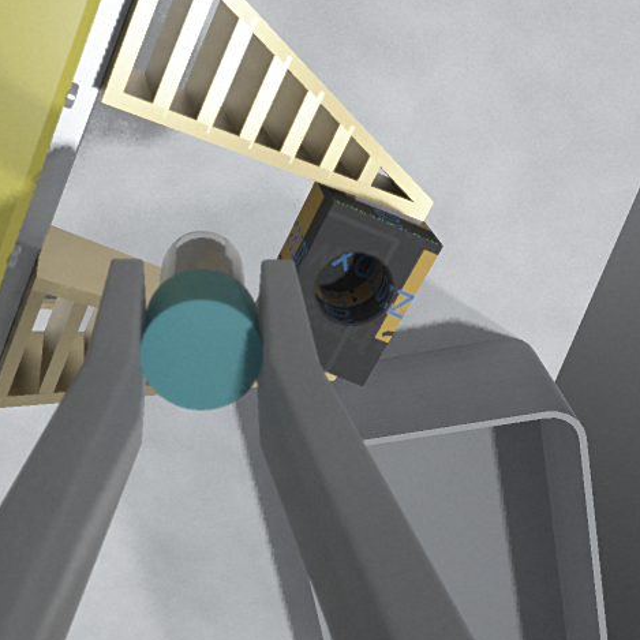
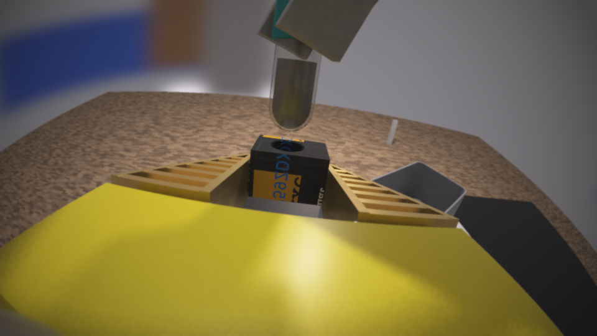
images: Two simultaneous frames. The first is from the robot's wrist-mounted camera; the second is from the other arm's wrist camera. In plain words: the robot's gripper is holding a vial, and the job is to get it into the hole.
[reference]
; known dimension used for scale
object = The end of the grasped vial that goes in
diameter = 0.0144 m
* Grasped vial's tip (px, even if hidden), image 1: [202, 257]
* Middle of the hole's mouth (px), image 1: [353, 289]
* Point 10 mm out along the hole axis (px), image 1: [361, 308]
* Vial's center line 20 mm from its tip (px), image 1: [202, 299]
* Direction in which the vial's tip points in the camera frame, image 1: [0.01, -0.41, 0.91]
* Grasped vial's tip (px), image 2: [288, 130]
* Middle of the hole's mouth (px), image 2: [287, 145]
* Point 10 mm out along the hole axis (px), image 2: [290, 125]
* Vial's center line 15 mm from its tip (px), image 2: [294, 84]
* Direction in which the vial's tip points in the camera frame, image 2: [-0.12, 0.91, 0.40]
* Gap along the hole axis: 16.4 mm
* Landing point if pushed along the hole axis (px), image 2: [282, 175]
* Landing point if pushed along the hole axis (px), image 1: [202, 229]
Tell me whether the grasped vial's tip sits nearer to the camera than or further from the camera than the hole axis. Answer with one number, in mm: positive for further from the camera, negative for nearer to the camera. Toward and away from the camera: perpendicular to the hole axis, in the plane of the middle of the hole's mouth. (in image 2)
-33.5
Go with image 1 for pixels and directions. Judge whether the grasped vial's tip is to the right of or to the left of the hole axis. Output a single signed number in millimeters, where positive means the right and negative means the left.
-26.9
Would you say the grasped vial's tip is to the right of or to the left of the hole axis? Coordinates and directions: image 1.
Left
